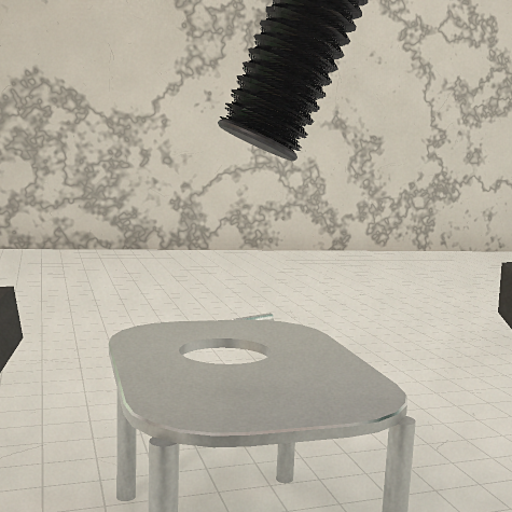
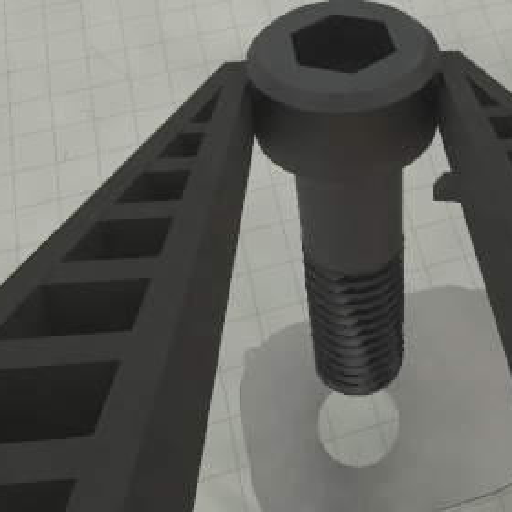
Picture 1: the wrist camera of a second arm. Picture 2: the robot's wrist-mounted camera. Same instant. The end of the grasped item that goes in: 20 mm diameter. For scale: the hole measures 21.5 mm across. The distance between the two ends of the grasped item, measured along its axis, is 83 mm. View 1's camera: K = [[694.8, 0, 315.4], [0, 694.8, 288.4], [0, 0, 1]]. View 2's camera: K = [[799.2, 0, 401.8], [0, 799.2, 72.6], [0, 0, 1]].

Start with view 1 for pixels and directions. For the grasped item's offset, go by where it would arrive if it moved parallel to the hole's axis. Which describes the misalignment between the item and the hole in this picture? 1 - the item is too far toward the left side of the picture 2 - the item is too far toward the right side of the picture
2
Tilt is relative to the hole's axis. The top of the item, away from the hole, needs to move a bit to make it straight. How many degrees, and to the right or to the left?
22° to the left
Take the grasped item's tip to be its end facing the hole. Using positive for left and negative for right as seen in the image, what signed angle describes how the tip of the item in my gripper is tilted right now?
22°
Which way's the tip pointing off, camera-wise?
Toward the camera.
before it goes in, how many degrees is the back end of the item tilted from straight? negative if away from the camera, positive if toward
-3°
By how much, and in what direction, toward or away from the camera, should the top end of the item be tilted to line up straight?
3° toward the camera
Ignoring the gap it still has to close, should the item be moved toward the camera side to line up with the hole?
Yes
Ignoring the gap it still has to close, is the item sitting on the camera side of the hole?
No
